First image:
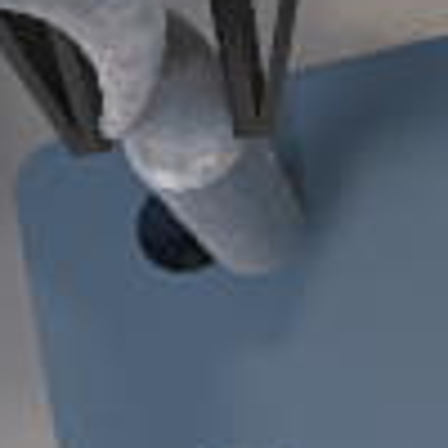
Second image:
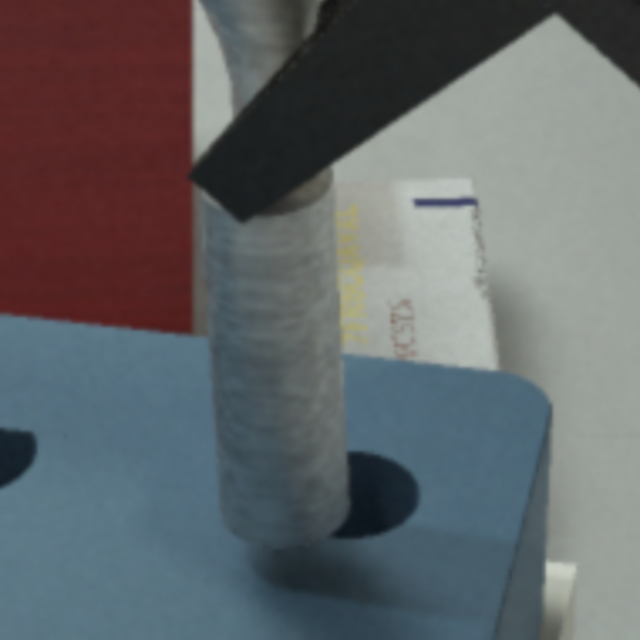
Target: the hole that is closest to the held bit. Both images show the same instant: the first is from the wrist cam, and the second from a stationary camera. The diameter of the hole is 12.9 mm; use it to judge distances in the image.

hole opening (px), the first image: [187, 223]
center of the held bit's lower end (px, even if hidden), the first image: [256, 229]
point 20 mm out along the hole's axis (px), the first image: [142, 169]
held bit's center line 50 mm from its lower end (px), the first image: [151, 82]
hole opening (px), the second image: [350, 494]
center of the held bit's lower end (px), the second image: [285, 517]
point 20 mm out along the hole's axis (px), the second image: [353, 318]
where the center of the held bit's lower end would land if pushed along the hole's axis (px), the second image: [284, 547]
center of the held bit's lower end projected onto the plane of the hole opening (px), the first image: [262, 237]
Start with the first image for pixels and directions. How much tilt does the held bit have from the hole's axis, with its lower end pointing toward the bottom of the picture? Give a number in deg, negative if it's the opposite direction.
-3
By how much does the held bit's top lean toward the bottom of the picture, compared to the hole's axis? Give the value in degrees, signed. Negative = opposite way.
3
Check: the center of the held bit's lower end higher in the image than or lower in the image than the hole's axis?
lower
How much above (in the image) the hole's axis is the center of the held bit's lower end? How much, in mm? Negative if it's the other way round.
-2.4
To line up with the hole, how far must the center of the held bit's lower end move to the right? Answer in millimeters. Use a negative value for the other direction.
-9.4
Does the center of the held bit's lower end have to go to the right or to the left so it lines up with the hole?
left
